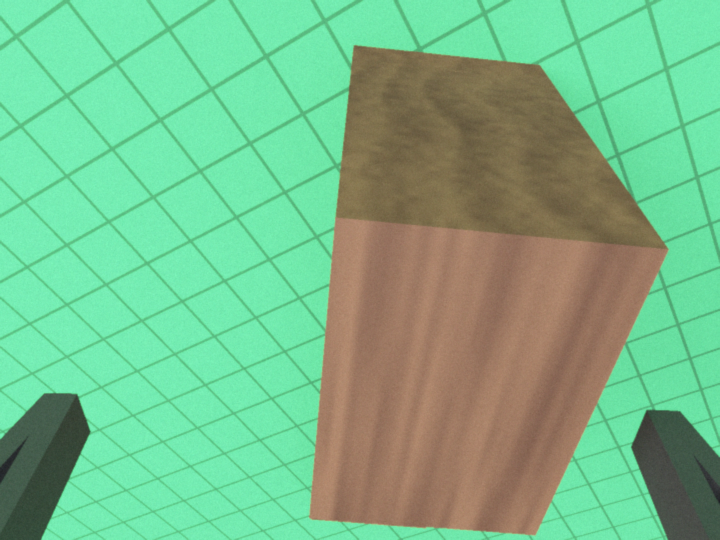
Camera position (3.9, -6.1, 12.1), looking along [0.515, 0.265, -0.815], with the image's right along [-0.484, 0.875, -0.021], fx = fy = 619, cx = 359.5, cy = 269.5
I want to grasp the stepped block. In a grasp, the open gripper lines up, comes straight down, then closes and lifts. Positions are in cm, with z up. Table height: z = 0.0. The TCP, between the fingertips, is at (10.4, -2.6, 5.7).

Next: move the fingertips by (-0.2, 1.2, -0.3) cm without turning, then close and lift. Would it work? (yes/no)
yes
